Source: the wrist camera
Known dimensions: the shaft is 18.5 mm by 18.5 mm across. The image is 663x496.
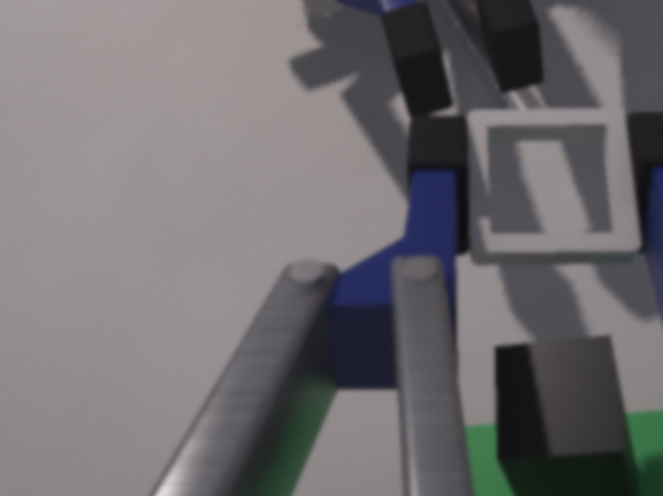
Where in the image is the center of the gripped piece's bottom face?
(548, 192)
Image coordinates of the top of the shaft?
(555, 395)
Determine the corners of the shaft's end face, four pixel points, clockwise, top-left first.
(493, 345), (610, 334), (623, 450), (496, 459)
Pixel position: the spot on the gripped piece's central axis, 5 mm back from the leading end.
(550, 178)
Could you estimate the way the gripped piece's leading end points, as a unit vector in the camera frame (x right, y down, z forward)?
[0.02, 0.52, 0.85]
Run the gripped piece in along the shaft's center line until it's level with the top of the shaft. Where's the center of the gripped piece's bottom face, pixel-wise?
(553, 213)
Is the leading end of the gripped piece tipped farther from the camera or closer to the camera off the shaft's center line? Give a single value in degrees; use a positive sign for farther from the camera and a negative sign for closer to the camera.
10
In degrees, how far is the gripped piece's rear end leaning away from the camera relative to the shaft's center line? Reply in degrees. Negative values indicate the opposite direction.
-10
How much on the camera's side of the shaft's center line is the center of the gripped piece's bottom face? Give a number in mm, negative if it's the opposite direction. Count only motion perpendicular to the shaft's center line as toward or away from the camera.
-33
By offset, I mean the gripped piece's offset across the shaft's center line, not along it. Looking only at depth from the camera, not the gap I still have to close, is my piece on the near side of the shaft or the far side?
It's on the far side.
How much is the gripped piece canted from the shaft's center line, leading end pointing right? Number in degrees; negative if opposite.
-10
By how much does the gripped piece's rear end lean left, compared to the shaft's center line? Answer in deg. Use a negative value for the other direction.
-10
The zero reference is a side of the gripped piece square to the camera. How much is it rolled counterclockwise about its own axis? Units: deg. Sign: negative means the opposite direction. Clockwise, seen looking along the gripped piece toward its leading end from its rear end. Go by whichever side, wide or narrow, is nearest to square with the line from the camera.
11
